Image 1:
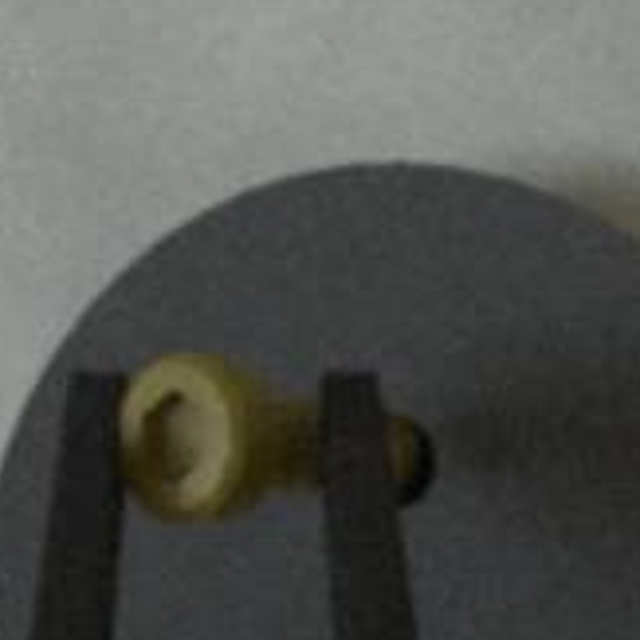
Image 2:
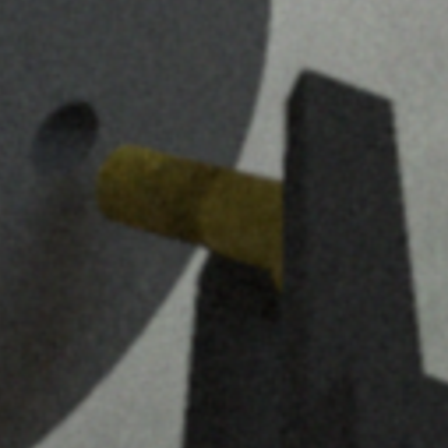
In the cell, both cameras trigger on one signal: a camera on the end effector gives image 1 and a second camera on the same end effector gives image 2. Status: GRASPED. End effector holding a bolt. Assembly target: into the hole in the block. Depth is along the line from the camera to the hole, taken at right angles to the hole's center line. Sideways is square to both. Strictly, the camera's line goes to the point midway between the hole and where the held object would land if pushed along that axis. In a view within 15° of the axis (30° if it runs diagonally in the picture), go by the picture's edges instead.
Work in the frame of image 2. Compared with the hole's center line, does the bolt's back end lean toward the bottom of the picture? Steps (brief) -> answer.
Leading end at [122, 183]
20 mm back along its center line: [228, 211]
If it were straight, that would be at [222, 264]
The difference has a component of 45.0 px toward the top of the picture
At about 8.79 px/mm, that's 45.0 / 8.79 = 5.1 mm
Its back end leans asin(5.1 / 20) = 15° that way, so its leading end points toward the bottom of the picture
Answer: No
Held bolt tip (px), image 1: [380, 448]
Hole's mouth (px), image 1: [392, 461]
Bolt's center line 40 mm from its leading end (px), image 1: [185, 437]
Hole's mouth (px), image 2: [65, 139]
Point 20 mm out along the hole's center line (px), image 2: [156, 213]
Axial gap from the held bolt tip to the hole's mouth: 11.5 mm
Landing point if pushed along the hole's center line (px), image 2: [71, 142]
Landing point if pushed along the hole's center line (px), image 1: [396, 450]
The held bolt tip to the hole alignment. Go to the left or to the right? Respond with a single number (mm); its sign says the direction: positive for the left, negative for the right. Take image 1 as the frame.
0.6
